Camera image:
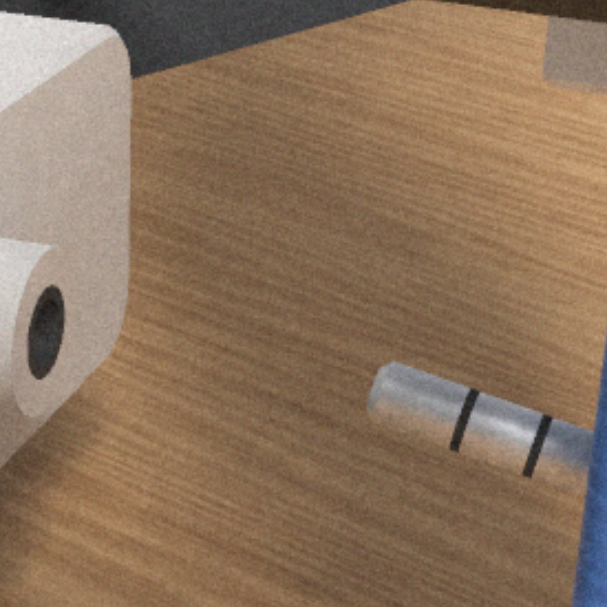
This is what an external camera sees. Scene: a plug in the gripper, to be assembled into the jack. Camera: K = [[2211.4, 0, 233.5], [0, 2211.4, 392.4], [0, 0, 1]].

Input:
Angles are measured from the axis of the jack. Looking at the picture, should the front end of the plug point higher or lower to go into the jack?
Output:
lower
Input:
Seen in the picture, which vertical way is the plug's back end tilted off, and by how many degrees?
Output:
Down, 10°
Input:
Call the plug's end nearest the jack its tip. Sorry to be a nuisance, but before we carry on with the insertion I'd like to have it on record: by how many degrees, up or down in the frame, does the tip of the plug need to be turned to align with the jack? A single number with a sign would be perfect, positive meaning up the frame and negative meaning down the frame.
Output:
-10°
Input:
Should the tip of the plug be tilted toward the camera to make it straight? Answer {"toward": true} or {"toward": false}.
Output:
{"toward": false}
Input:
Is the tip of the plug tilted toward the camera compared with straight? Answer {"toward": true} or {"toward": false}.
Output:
{"toward": true}
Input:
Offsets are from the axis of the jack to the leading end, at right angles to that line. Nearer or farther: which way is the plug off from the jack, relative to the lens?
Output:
Farther
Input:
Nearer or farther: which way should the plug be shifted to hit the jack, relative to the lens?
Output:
Nearer
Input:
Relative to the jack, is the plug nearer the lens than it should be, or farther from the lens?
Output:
Farther
